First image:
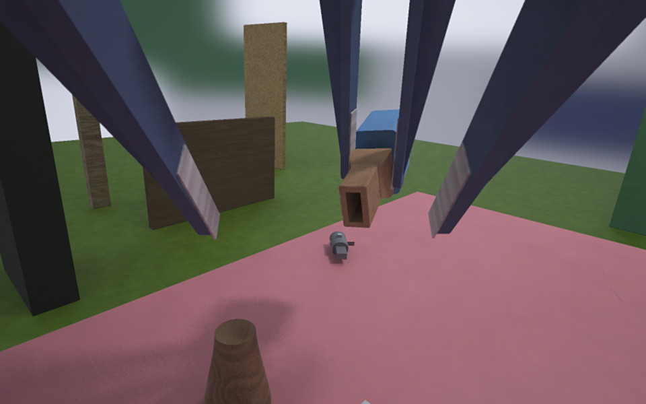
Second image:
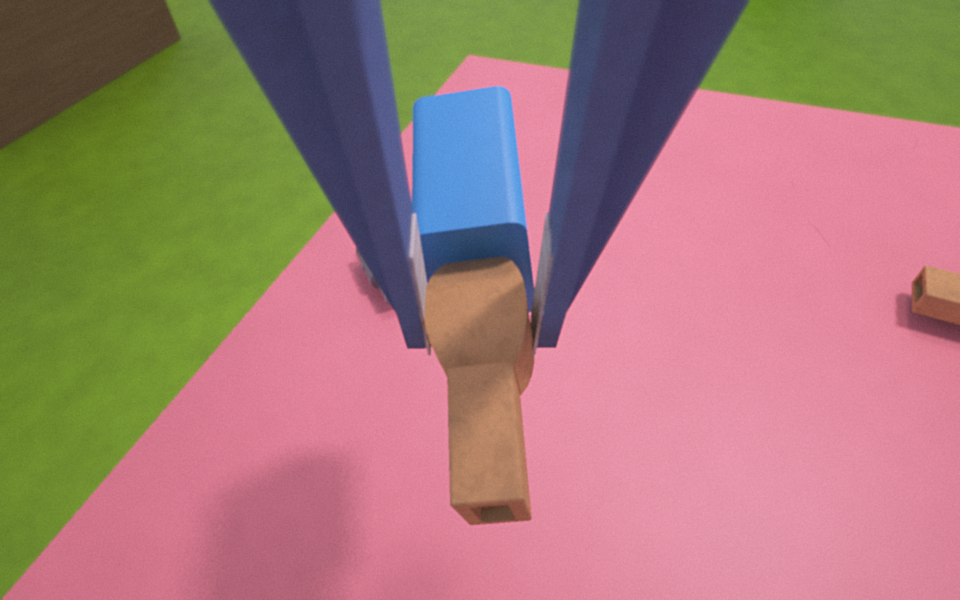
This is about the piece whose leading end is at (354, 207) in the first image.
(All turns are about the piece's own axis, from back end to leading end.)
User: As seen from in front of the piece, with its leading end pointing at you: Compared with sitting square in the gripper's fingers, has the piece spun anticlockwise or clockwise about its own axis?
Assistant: anticlockwise
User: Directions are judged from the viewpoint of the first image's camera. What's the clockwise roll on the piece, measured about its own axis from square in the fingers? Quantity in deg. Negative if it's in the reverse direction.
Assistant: -8
